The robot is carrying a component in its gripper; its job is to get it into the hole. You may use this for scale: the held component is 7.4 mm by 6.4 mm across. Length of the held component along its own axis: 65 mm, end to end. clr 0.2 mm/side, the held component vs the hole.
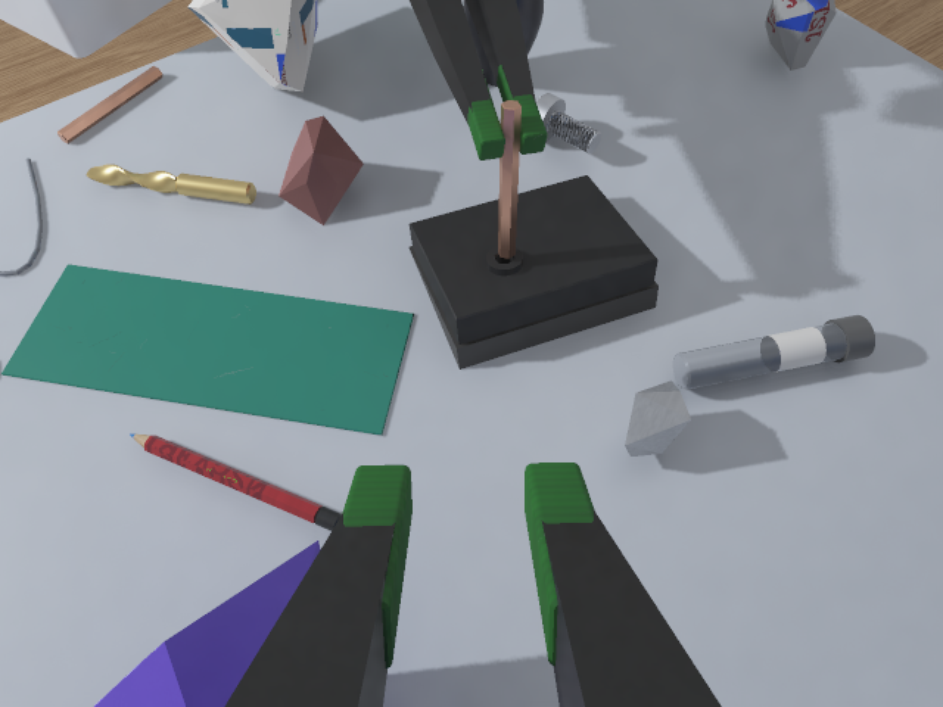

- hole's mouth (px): (504, 257)
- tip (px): (506, 254)
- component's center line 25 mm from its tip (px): (508, 202)
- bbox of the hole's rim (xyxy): [495, 251, 513, 262]
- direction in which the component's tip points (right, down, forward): [0.01, 0.70, 0.72]
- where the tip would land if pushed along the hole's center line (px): (506, 256)
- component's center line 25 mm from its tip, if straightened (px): (504, 204)
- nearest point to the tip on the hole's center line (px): (504, 254)

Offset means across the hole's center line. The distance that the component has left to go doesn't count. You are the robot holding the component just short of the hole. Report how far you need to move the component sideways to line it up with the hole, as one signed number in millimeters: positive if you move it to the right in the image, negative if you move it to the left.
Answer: -1 mm

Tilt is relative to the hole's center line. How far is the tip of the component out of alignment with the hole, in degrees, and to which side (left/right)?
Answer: 2.9 degrees, left

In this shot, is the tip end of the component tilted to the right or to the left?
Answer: It's tilted to the left.

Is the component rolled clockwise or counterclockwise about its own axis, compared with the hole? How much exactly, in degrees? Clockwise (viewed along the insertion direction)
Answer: Can't tell exactly from this view: somewhere between 32.0° clockwise and 2.0° clockwise. A closer look or another angle would help.

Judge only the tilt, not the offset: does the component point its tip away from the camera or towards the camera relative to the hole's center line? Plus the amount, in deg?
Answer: 3.0° towards
